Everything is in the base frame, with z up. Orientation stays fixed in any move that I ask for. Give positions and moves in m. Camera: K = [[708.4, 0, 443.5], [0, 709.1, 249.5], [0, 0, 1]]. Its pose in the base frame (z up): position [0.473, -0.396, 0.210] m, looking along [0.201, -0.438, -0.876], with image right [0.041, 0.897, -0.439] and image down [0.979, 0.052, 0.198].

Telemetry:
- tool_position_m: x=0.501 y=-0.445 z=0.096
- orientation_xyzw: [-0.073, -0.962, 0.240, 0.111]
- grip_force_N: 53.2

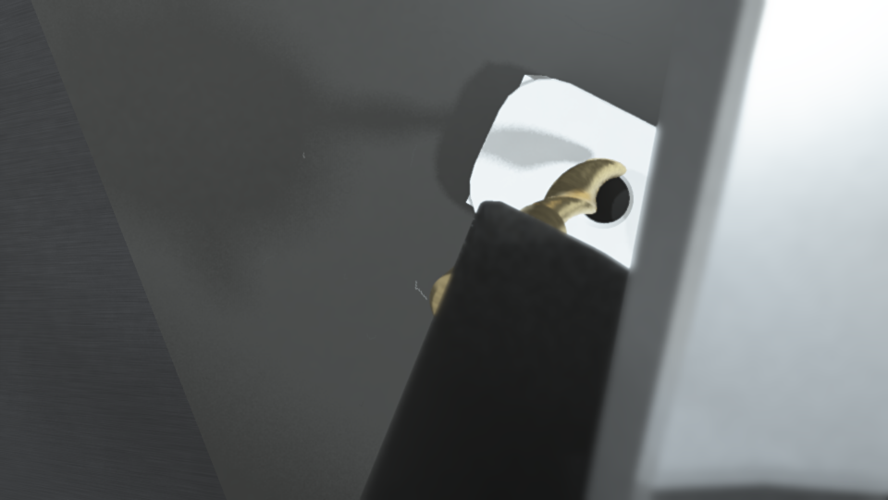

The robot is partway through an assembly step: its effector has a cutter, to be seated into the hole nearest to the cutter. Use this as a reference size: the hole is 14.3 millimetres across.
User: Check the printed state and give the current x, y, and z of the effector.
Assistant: x=0.501 y=-0.445 z=0.096

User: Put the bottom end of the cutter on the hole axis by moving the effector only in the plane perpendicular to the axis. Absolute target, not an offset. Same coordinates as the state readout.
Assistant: x=0.510 y=-0.448 z=0.096

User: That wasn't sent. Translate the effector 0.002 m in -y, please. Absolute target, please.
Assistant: x=0.501 y=-0.447 z=0.096
